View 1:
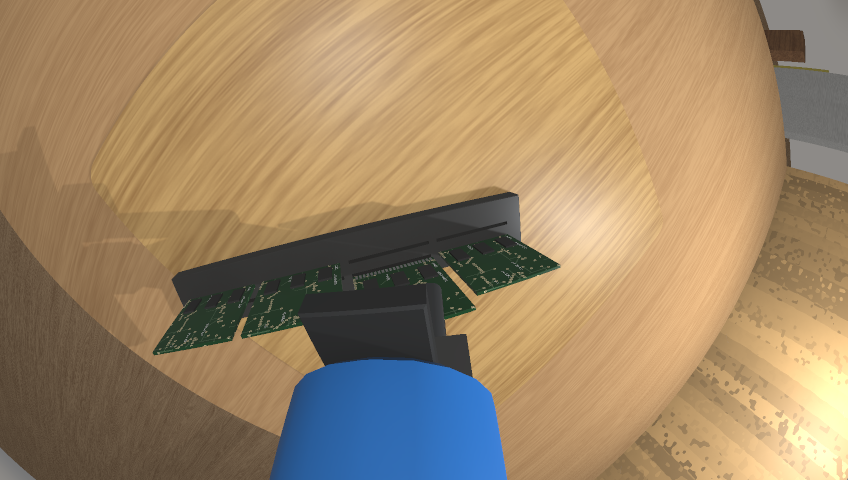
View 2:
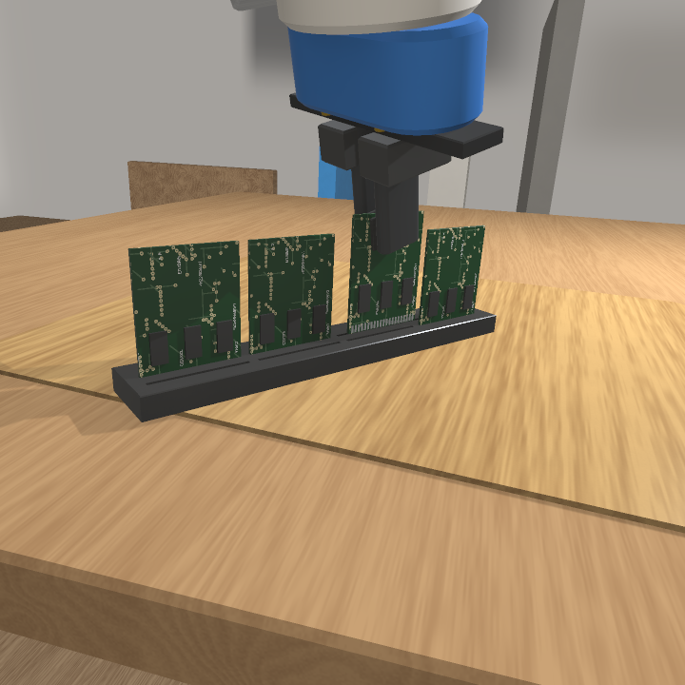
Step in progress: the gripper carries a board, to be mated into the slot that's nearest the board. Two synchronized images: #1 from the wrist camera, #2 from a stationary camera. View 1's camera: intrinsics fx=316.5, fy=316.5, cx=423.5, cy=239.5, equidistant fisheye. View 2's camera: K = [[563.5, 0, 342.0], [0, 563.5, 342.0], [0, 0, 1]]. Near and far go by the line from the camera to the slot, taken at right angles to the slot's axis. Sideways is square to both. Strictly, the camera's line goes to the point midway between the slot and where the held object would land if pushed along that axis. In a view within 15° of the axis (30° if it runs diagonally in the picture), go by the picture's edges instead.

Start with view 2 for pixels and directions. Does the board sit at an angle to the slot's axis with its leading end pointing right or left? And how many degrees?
0°
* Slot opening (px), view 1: (392, 265)
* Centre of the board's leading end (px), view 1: (393, 268)
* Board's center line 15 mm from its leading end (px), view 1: (399, 280)
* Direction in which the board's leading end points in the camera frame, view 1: [-0.27, -0.30, 0.91]
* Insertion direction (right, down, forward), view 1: [-0.28, -0.30, 0.91]
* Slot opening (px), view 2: (381, 333)
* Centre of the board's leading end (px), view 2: (382, 326)
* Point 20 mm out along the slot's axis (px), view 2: (384, 294)
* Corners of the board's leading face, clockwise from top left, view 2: (347, 333), (411, 319), (414, 320), (349, 334)
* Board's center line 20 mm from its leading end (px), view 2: (384, 287)
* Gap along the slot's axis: 3.4 mm
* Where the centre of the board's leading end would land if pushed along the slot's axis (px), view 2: (381, 333)
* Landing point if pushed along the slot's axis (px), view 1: (392, 265)
